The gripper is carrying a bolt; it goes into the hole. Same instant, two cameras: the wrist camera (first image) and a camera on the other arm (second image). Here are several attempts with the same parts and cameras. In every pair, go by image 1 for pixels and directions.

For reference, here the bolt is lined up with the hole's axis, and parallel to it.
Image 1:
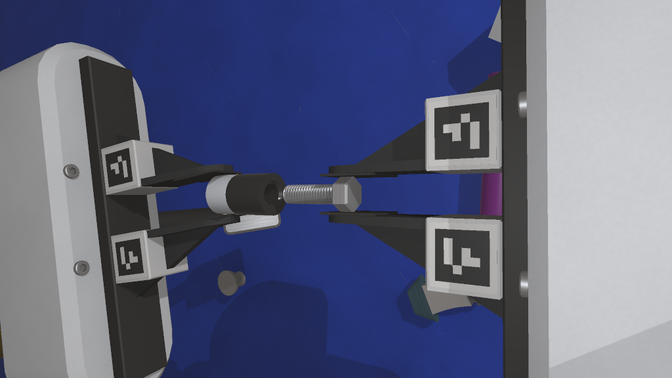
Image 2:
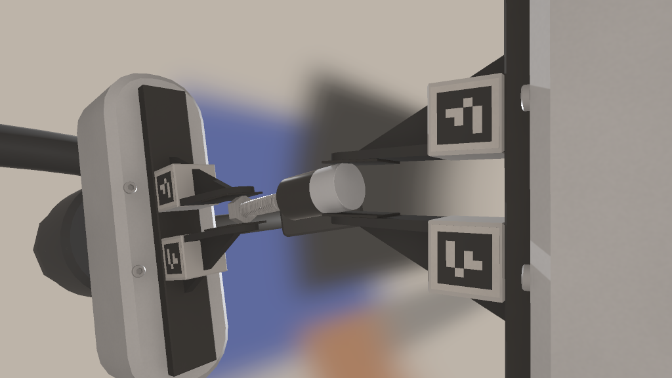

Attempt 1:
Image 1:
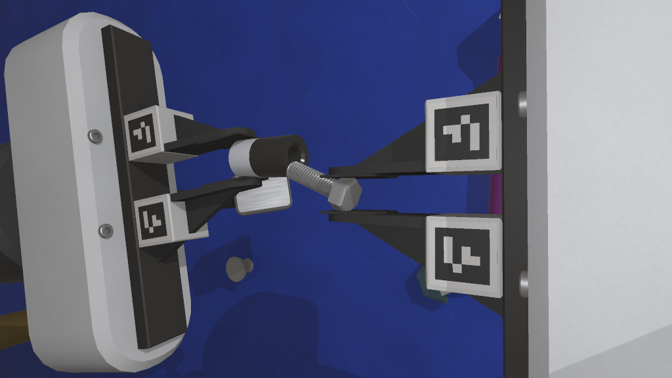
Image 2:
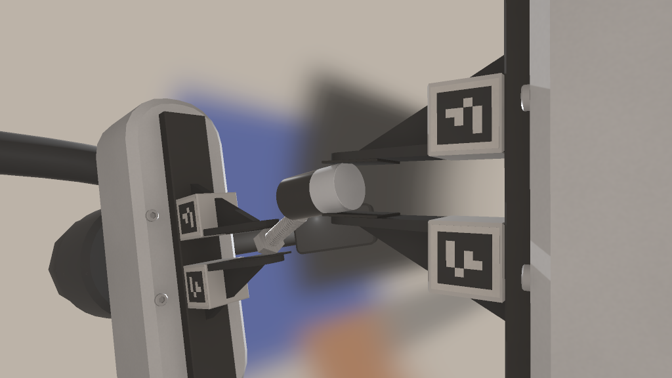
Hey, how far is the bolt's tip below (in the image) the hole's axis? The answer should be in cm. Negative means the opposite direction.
0.4

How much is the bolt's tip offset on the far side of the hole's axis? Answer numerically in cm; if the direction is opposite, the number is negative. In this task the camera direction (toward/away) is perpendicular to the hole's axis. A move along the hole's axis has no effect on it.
-0.5
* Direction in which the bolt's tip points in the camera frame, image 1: [-0.76, -0.36, 0.54]

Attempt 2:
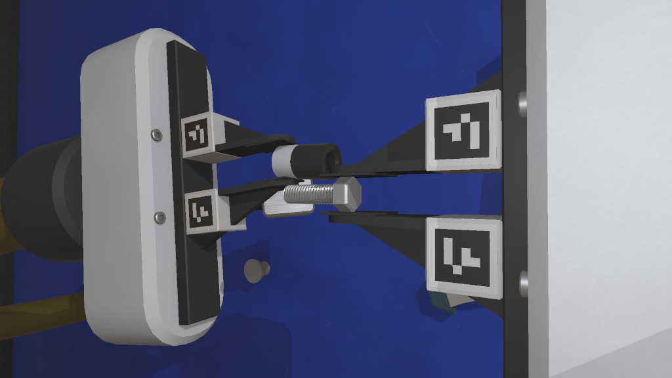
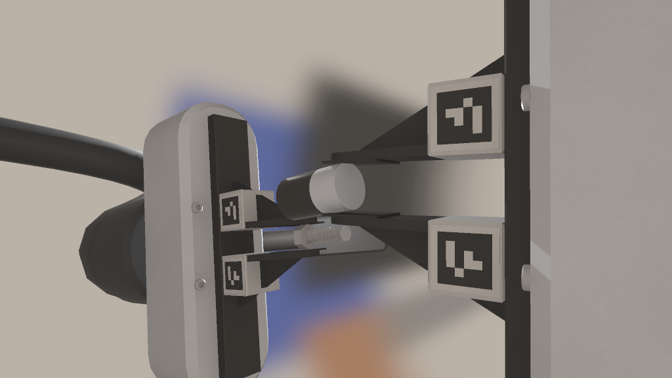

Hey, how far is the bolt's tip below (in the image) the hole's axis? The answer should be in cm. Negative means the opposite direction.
1.1

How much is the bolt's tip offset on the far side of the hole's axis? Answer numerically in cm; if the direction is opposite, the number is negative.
-2.8
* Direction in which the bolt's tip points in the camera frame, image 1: [-0.85, 0.01, 0.53]

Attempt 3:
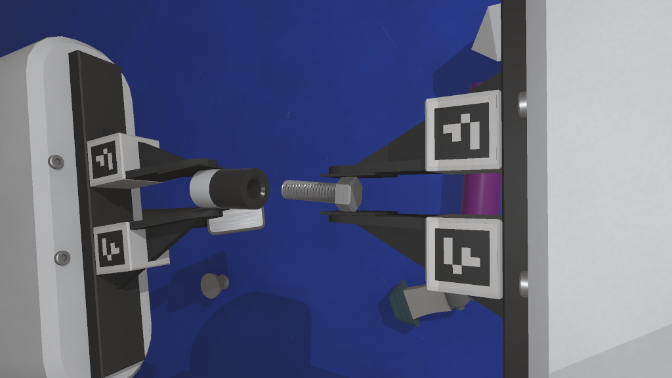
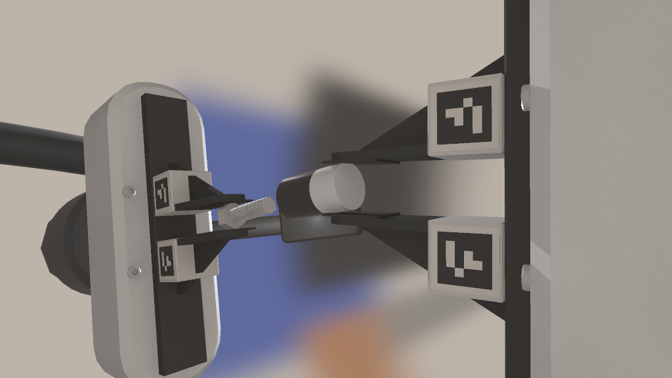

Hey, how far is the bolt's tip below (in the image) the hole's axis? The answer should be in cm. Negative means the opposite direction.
0.0

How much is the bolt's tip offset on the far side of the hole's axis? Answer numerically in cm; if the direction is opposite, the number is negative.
-0.1
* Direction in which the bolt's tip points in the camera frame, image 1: [-0.90, -0.06, 0.44]

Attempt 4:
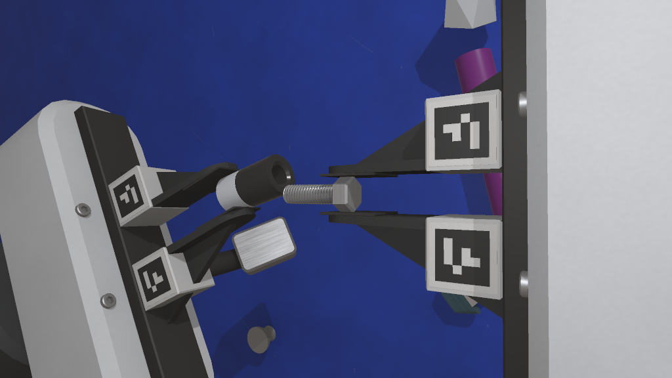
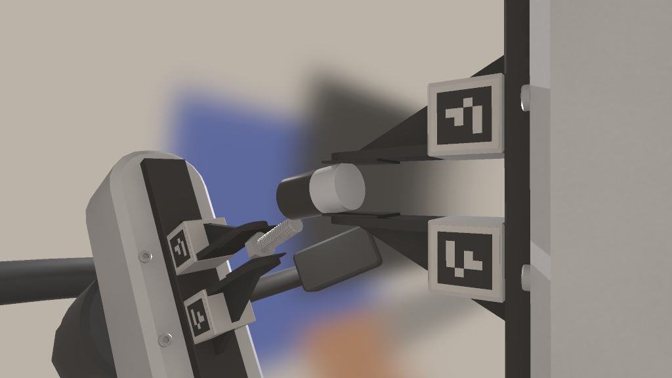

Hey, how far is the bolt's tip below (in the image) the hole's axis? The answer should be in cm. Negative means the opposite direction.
0.7

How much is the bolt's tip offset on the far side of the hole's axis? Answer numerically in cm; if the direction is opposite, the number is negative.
-0.5
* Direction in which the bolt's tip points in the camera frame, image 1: [-0.85, 0.01, 0.53]
